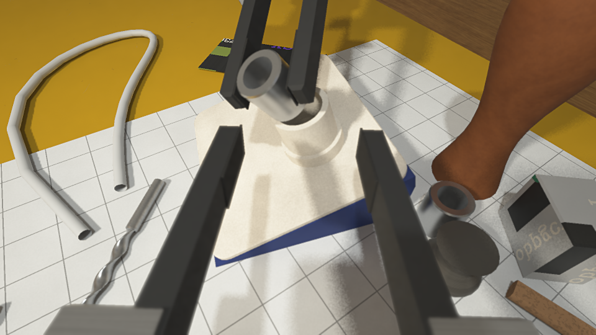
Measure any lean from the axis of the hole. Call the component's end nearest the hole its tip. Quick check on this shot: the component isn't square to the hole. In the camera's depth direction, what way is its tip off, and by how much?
Away from the camera, 11°

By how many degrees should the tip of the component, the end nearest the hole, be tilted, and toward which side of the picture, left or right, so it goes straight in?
16° to the left

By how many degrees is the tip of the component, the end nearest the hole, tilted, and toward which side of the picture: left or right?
16° to the right

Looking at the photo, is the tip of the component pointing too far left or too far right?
It's pointing too far right.

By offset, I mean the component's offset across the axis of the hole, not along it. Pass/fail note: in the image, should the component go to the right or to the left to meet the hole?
To the right

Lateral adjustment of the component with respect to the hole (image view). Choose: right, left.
Right

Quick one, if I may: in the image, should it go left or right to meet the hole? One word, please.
right

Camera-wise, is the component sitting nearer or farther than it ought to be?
farther
